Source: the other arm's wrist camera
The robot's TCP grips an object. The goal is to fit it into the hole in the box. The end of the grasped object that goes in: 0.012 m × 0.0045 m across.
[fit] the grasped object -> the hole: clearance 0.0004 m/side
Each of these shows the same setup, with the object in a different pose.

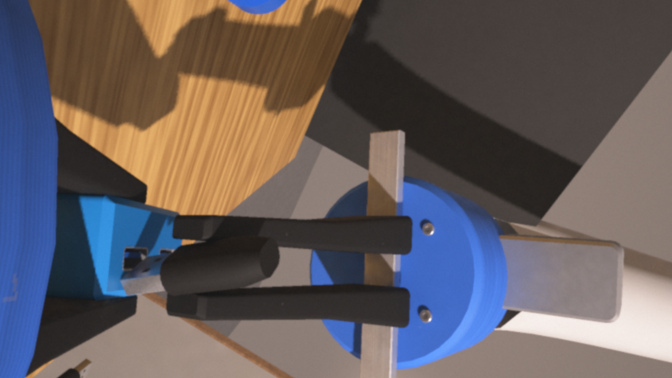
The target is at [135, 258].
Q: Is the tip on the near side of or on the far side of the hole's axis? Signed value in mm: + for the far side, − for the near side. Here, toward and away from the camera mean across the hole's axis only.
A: -2
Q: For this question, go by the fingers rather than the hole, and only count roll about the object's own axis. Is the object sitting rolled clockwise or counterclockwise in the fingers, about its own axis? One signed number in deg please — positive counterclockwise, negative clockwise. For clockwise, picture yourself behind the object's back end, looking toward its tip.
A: +30
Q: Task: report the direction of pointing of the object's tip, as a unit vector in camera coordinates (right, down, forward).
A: [-0.94, 0.16, 0.31]
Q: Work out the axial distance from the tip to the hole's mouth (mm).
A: 2 mm

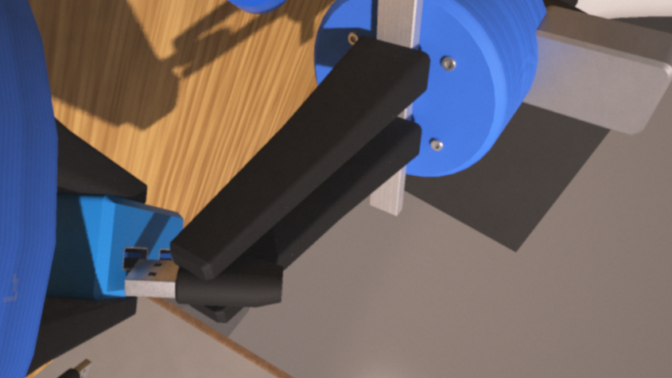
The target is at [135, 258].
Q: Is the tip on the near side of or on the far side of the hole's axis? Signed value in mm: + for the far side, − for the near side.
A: -4
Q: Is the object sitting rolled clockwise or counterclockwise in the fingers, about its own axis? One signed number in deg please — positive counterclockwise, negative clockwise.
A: -26
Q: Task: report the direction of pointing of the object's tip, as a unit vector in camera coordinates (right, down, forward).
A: [-0.99, -0.07, -0.09]
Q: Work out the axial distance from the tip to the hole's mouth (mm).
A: 1 mm

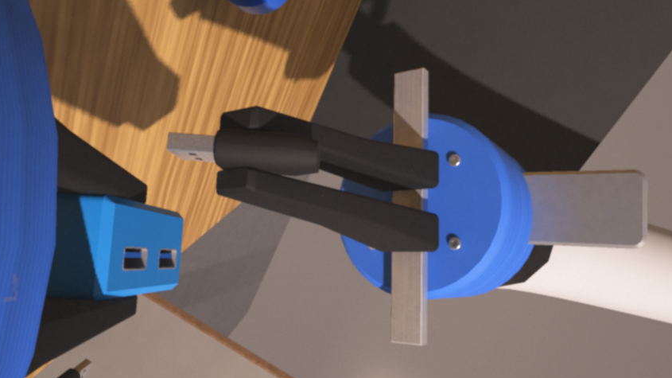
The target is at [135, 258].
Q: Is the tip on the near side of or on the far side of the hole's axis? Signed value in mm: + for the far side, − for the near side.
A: +1
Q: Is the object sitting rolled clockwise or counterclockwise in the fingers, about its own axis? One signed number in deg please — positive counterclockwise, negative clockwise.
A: 0
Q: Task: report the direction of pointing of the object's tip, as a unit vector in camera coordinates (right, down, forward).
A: [-1.00, -0.08, 0.05]
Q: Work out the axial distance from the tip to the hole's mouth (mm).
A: 9 mm

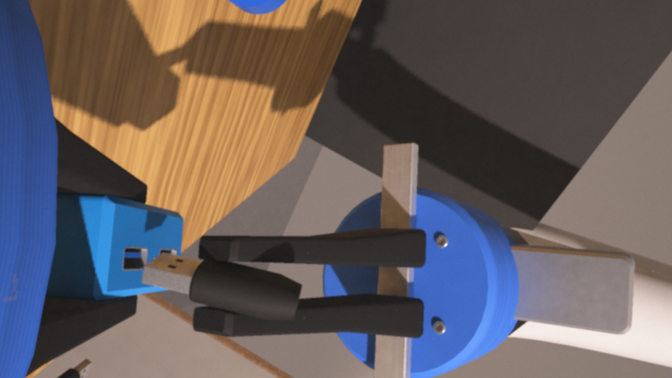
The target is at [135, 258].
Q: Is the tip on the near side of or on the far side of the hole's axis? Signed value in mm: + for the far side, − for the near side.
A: -4
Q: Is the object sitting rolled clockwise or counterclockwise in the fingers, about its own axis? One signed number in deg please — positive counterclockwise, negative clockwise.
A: +16
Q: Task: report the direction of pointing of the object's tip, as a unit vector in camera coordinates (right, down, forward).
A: [-0.97, -0.23, 0.01]
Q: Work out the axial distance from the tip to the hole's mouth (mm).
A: 6 mm
